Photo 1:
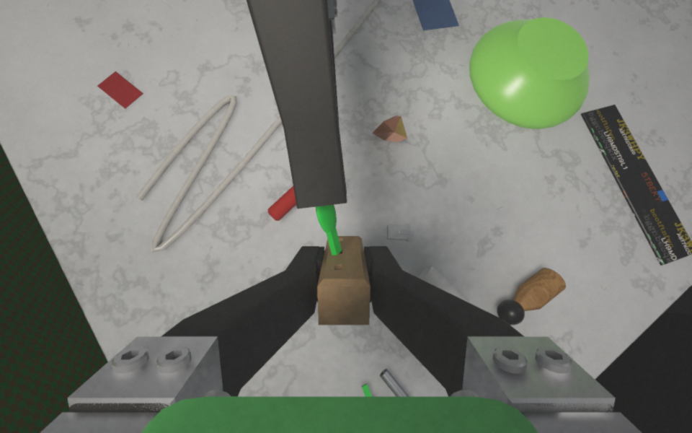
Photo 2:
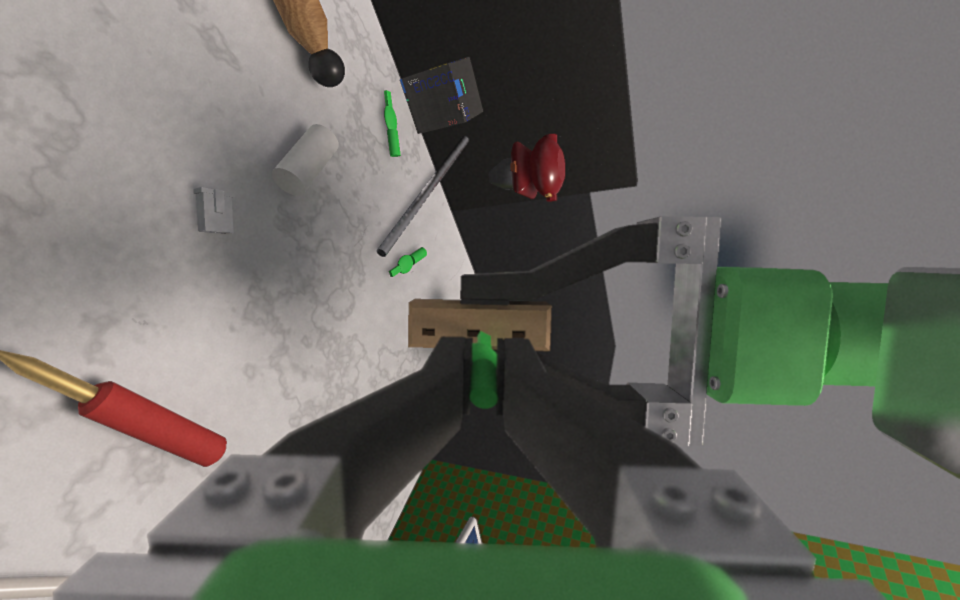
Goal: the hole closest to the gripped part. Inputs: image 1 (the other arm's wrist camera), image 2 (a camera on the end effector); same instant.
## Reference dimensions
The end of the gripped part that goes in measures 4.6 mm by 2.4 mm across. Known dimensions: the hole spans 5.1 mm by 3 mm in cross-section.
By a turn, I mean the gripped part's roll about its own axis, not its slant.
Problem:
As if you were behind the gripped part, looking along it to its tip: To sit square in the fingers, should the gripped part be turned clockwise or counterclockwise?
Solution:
Counterclockwise
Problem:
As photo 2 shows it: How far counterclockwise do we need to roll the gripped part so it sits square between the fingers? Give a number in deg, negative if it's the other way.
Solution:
+28
